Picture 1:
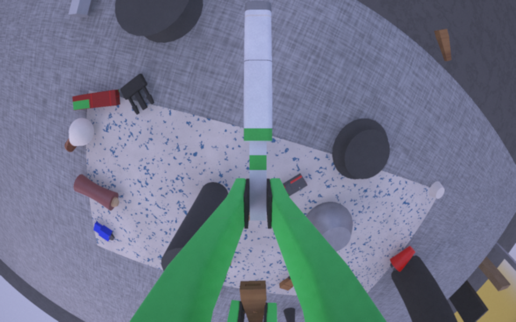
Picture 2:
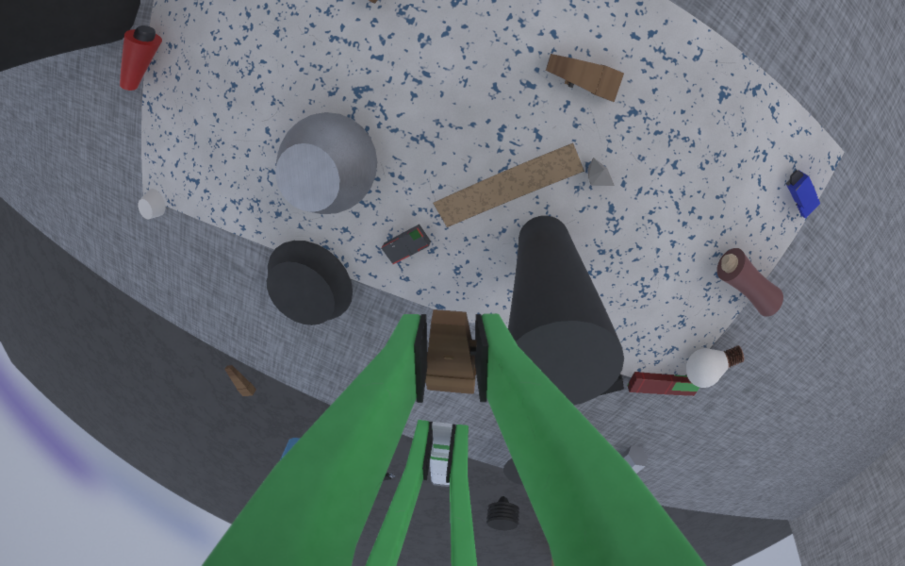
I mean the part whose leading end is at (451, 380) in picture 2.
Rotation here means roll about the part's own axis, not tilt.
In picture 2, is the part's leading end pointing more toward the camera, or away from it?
away

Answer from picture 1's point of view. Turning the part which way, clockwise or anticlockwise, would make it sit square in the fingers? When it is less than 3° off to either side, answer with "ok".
clockwise

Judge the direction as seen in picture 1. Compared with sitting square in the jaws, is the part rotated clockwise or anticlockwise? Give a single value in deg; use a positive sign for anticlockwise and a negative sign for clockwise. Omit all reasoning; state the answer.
7

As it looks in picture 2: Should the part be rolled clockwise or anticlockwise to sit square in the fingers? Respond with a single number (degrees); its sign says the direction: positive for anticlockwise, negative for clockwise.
7

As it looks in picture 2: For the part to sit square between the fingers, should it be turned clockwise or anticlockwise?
anticlockwise
